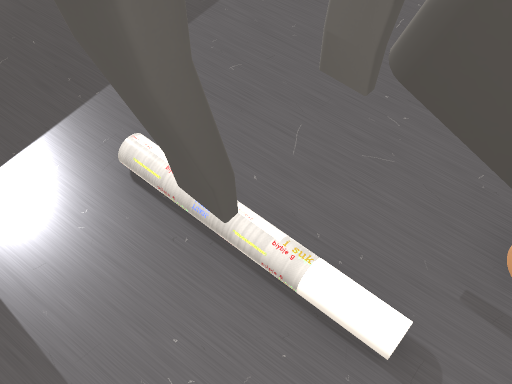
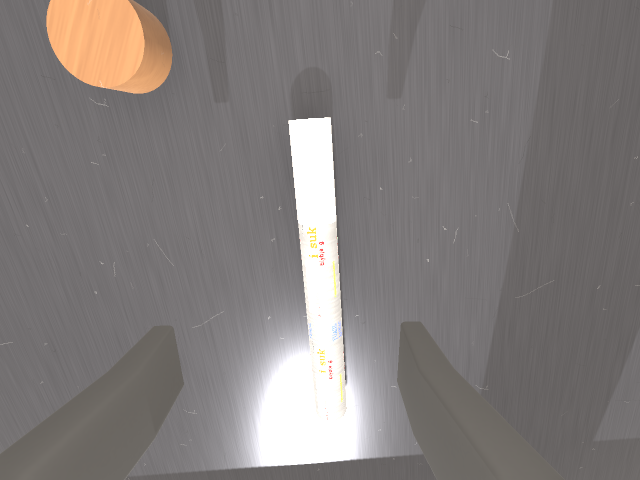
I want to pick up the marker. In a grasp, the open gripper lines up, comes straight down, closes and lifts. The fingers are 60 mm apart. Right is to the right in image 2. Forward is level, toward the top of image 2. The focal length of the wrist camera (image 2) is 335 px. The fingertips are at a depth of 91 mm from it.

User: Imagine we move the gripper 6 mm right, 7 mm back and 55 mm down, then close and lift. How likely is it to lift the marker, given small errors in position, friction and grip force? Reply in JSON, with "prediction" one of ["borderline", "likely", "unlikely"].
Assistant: {"prediction": "borderline"}

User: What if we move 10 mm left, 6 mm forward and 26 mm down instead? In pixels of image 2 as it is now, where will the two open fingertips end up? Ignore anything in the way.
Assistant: (177, 294) and (353, 291)

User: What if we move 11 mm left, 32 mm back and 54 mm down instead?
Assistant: (211, 337) and (342, 335)

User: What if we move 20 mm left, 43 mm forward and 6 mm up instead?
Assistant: (49, 207) and (328, 202)

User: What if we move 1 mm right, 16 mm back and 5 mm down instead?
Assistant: (194, 390) and (393, 388)

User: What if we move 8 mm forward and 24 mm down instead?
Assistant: (205, 290) and (384, 287)

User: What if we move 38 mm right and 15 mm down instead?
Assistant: (319, 325) and (509, 322)
